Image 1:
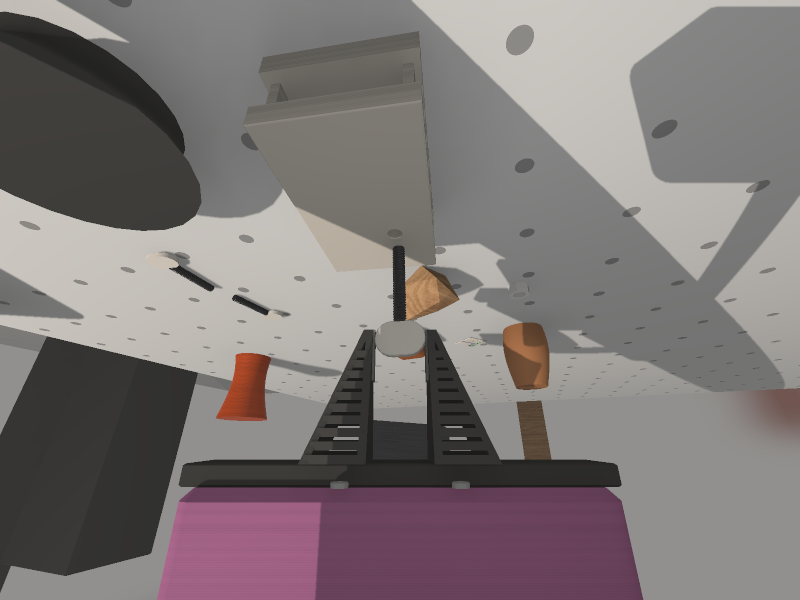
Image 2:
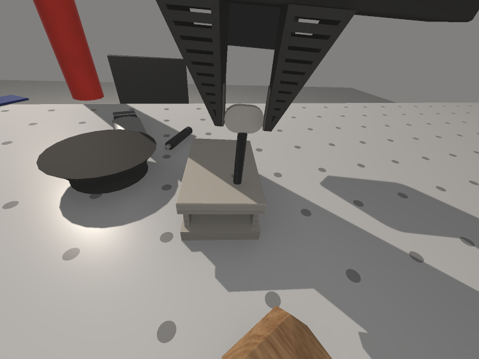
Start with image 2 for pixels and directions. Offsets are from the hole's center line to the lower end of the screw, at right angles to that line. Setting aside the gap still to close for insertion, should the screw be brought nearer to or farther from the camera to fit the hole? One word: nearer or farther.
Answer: farther
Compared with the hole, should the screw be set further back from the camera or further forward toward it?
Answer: Further back
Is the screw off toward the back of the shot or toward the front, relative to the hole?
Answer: Toward the front
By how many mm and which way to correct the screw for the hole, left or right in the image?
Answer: 1.1 mm left
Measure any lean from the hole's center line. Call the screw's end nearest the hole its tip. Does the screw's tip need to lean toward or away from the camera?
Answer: It needs to lean toward the camera.
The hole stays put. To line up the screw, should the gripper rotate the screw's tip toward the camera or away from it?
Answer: Rotate the tip 2° toward the camera.
